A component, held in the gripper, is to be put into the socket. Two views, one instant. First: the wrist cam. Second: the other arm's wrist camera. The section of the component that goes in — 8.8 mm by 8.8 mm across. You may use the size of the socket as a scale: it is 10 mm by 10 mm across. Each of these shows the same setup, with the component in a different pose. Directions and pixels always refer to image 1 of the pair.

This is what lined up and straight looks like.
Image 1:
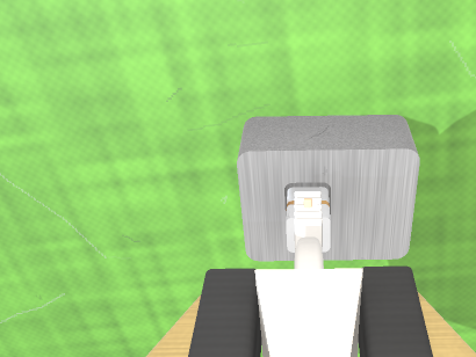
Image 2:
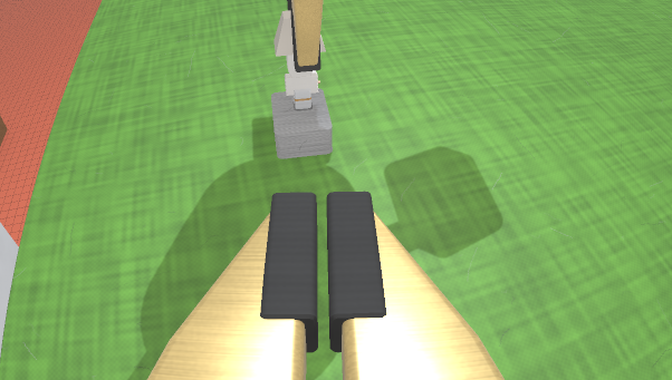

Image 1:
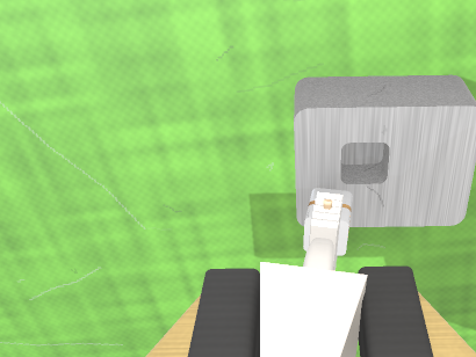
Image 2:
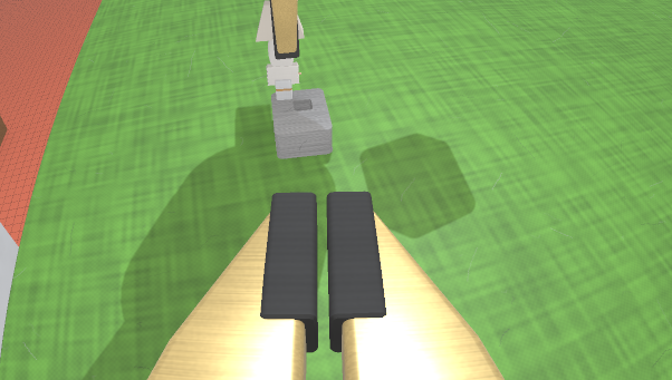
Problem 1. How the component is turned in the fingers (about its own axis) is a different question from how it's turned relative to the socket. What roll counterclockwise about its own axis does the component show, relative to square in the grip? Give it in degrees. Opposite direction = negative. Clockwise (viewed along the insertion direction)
-3.4
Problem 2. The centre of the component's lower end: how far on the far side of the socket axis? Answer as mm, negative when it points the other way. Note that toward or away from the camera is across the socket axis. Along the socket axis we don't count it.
8
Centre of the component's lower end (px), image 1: [331, 205]
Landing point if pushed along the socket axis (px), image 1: [330, 200]
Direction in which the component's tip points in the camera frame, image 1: [0.13, -0.58, 0.81]

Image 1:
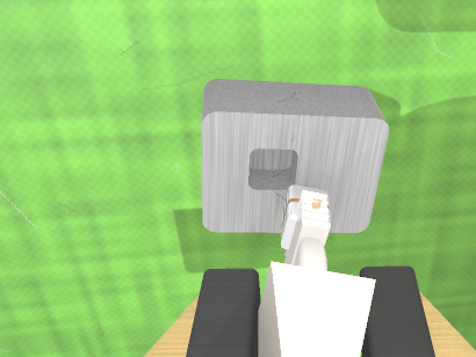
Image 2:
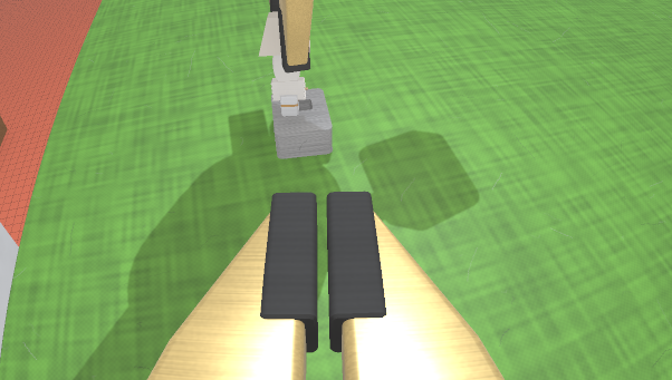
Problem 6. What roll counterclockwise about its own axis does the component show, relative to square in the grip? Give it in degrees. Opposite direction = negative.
-14.1
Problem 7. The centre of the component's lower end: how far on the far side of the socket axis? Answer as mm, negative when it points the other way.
9
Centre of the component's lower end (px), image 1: [305, 203]
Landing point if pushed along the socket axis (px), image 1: [304, 198]
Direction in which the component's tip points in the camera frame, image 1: [-0.01, -0.59, 0.80]

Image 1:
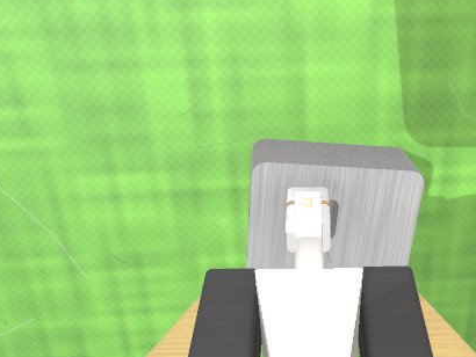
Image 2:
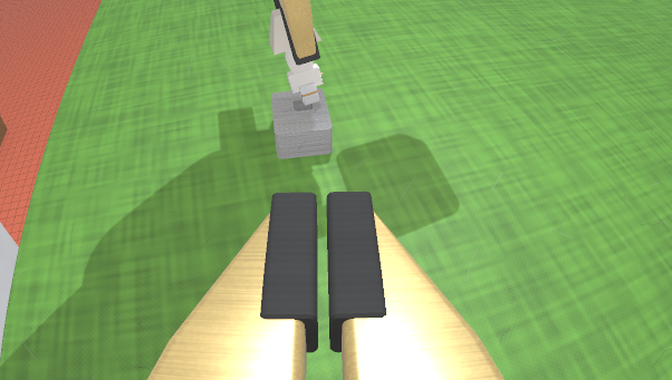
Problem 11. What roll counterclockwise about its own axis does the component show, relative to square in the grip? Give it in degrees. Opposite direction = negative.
0.0
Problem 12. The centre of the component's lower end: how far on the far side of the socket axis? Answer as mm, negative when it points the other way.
-5
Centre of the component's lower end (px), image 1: [307, 203]
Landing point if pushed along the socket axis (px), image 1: [307, 200]
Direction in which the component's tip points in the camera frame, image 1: [-0.01, -0.59, 0.80]
